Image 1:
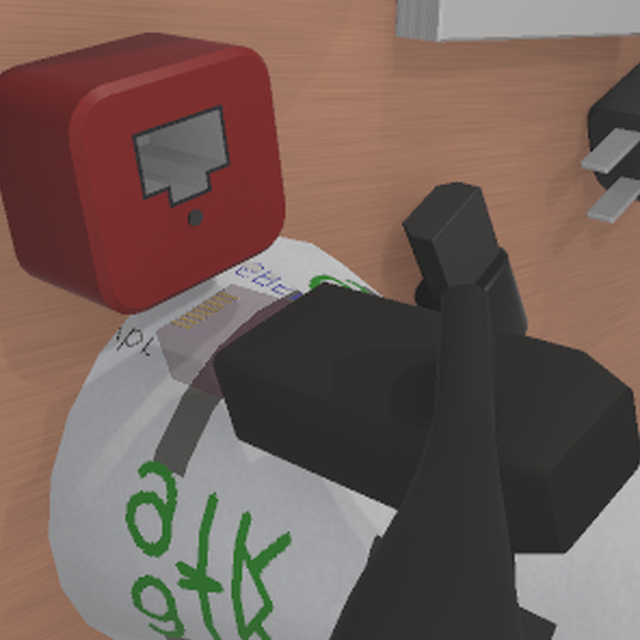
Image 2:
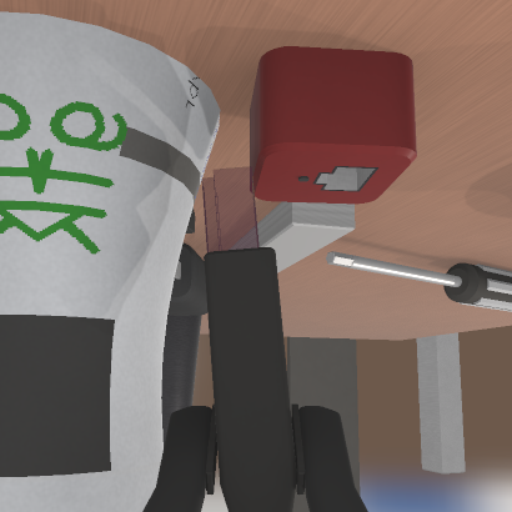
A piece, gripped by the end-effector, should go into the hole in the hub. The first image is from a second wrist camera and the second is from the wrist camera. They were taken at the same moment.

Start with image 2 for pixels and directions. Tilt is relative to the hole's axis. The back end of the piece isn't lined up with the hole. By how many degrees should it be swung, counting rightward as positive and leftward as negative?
-5.0°

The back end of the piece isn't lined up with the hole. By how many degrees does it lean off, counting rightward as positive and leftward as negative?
+5.0°

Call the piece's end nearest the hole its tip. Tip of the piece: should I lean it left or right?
Right.

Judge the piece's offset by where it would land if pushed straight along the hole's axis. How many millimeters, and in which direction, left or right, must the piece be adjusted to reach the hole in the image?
20.9 mm, right

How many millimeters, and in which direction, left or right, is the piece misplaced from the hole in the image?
20.9 mm, left

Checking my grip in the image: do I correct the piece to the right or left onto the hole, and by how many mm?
Right, 20.9 mm

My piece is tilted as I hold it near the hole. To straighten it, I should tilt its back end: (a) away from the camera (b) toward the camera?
a

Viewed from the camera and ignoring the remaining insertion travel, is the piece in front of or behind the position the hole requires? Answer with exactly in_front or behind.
in_front

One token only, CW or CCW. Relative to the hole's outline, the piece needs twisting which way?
CW

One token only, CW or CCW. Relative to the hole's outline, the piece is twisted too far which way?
CCW
